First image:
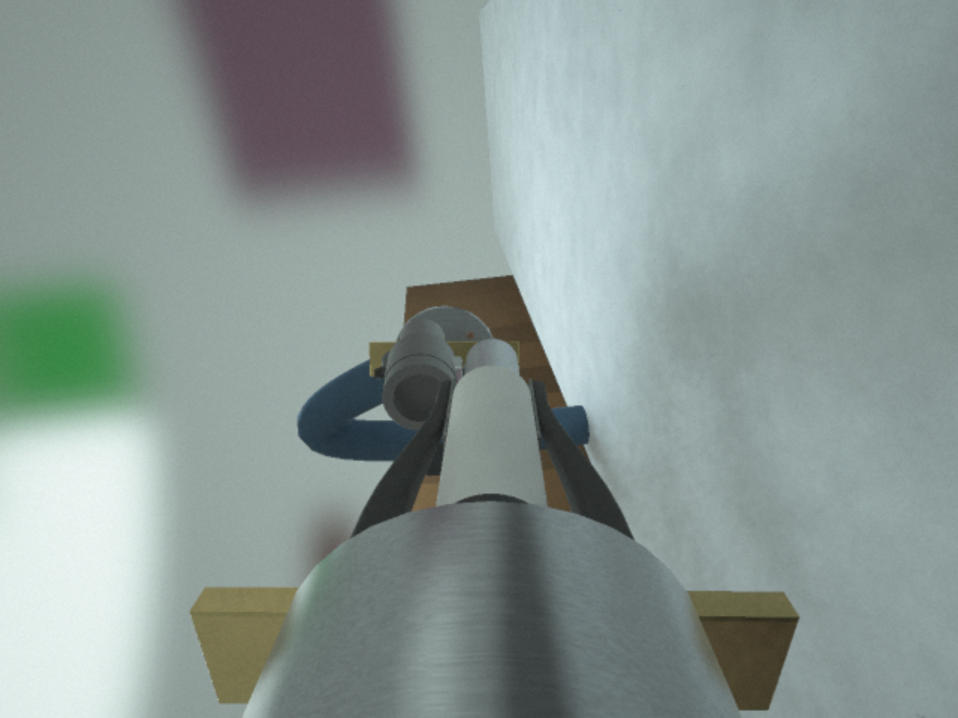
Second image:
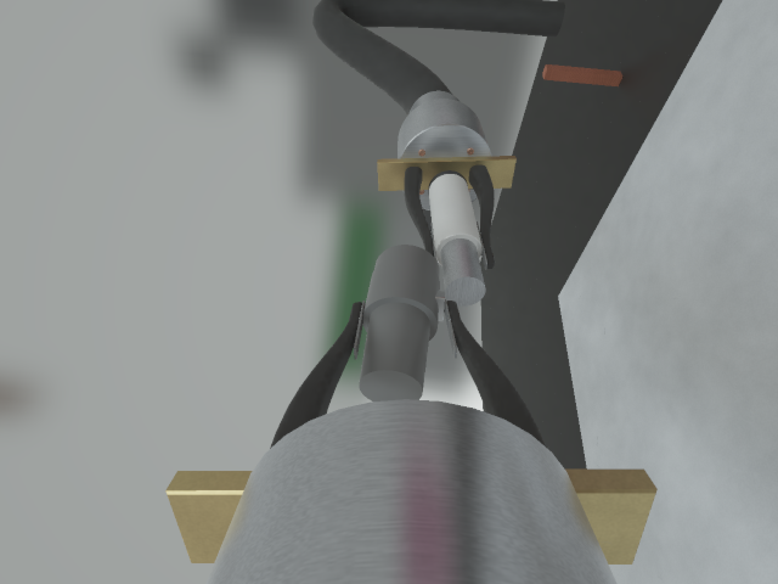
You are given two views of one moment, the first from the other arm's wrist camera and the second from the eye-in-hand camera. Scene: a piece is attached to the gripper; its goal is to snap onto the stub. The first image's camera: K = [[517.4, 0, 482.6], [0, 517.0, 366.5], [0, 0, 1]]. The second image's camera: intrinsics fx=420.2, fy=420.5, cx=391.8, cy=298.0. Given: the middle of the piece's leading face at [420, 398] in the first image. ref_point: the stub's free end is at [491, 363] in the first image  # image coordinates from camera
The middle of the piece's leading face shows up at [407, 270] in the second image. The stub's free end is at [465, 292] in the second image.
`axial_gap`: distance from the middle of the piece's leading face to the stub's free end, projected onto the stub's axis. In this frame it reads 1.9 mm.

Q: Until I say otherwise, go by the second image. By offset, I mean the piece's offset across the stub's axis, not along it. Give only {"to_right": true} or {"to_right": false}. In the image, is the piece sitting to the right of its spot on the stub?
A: {"to_right": false}

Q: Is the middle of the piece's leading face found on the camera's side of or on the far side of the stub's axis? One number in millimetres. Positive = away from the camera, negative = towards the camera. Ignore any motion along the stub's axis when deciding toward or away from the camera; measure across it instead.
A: -20.2

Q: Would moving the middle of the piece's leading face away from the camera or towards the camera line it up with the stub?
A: away

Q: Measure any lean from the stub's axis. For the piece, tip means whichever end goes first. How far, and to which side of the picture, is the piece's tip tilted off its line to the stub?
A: 6° to the right

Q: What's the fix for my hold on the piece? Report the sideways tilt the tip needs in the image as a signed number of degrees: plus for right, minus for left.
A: -6°
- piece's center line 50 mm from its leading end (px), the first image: [422, 352]
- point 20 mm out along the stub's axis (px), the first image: [491, 344]
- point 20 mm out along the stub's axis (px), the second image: [470, 320]
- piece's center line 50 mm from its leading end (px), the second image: [395, 352]
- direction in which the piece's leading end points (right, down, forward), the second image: [0.12, -0.70, 0.71]
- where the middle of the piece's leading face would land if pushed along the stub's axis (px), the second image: [407, 267]
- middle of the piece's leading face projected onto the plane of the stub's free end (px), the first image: [419, 400]
